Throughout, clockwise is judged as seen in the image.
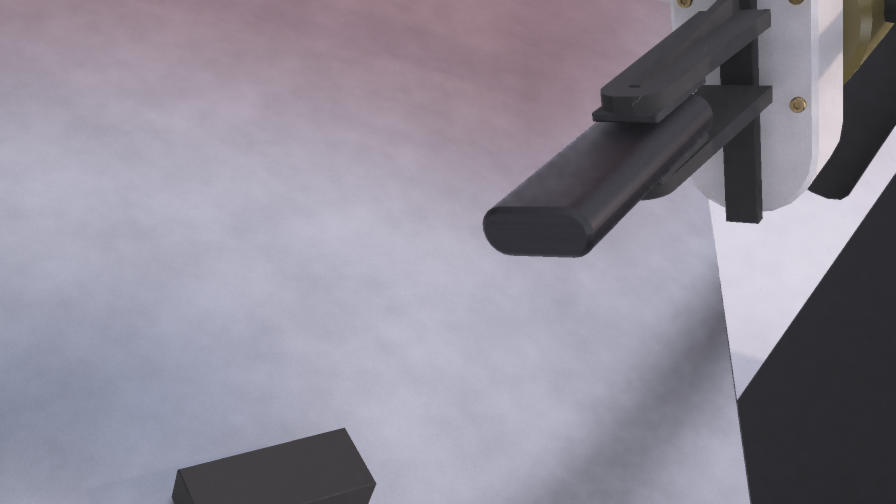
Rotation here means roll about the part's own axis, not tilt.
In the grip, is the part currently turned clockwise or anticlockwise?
Anticlockwise
